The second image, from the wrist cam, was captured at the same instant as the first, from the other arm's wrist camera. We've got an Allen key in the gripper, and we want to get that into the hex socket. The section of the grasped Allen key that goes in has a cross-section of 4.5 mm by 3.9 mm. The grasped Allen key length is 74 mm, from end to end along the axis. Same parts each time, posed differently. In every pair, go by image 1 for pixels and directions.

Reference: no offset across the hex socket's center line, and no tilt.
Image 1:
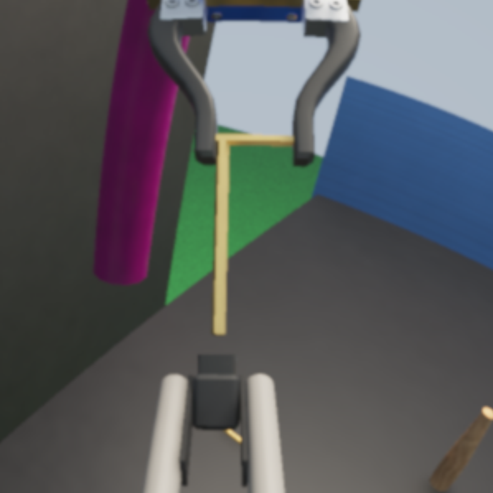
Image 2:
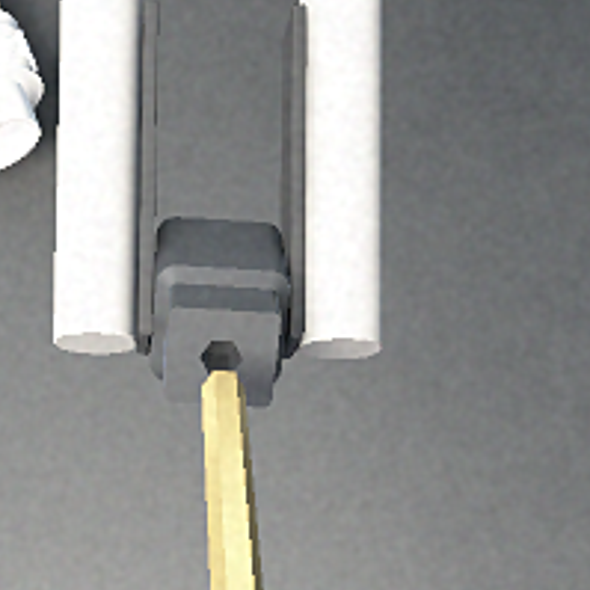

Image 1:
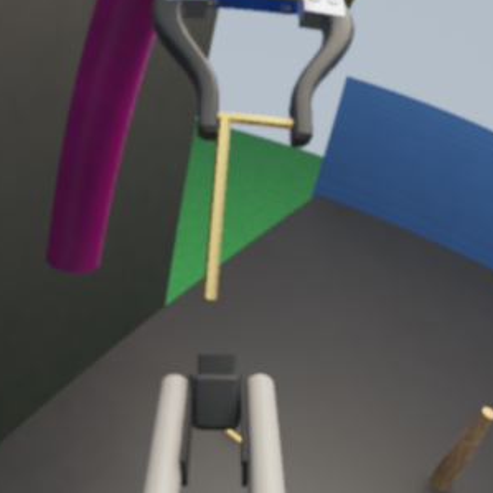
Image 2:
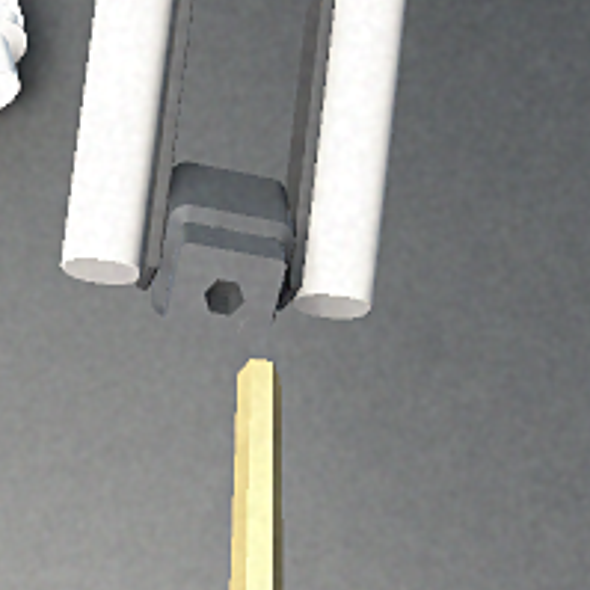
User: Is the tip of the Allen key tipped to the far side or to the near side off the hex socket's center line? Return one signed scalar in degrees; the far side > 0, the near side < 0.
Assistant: -2

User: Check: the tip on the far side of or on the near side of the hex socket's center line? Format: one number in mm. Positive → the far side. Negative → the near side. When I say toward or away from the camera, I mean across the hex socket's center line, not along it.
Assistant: 0

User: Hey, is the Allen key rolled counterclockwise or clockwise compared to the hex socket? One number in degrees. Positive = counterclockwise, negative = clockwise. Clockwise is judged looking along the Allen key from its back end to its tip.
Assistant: 6
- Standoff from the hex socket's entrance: 18 mm

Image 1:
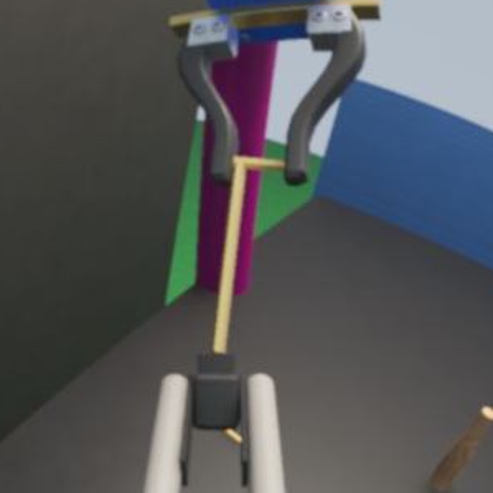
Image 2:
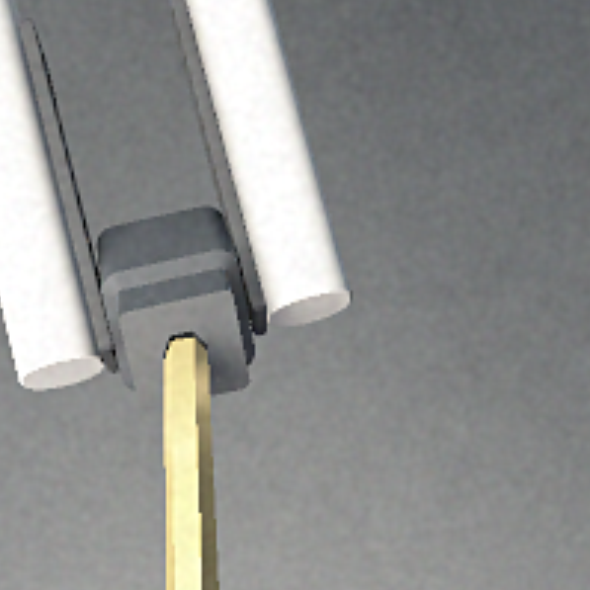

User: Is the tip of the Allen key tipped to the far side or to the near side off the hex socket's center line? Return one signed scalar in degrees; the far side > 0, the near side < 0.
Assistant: -4

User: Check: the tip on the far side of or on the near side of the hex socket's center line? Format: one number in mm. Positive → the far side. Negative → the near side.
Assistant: 0

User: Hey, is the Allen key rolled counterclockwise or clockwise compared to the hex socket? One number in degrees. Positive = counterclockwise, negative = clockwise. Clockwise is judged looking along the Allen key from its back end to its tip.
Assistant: 0
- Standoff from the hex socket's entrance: 1 mm

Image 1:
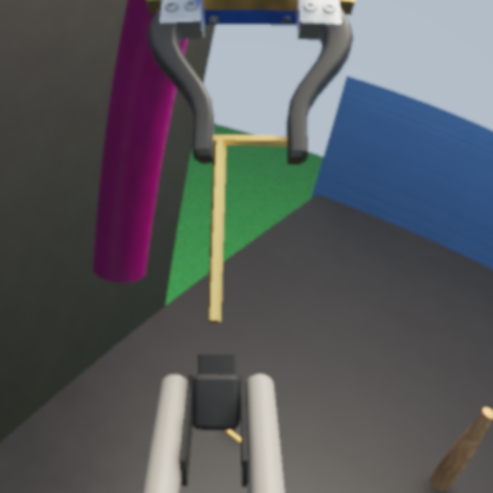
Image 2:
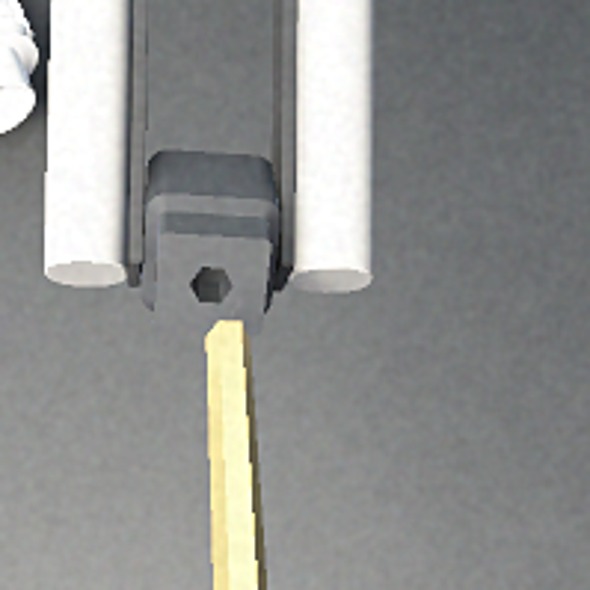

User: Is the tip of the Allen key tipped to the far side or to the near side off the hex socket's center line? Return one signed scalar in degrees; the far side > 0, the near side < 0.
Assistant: -5

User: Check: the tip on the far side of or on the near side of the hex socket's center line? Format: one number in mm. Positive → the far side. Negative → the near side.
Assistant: 1

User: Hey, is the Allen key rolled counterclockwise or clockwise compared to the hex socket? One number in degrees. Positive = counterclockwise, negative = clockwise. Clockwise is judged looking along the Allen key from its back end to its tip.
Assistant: 0
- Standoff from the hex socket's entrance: 11 mm

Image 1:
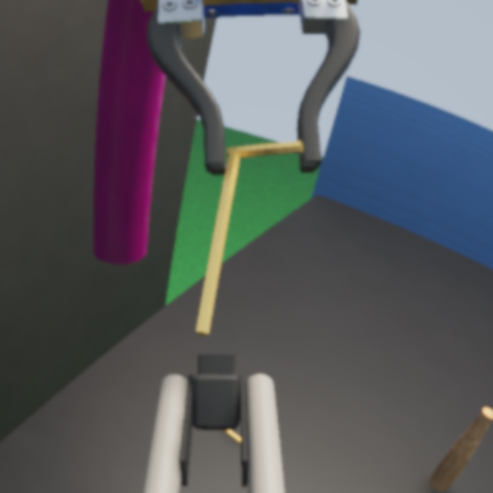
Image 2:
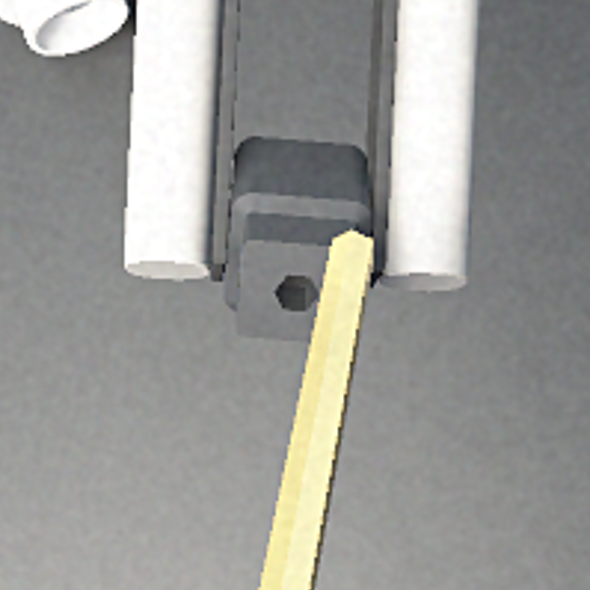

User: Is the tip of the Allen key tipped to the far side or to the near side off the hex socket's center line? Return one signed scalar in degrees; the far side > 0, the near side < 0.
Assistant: -11

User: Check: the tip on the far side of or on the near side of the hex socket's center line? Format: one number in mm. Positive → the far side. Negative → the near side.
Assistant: -8

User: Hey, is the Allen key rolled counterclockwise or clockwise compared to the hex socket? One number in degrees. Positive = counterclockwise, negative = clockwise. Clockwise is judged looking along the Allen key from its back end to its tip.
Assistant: -20
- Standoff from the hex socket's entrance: 6 mm
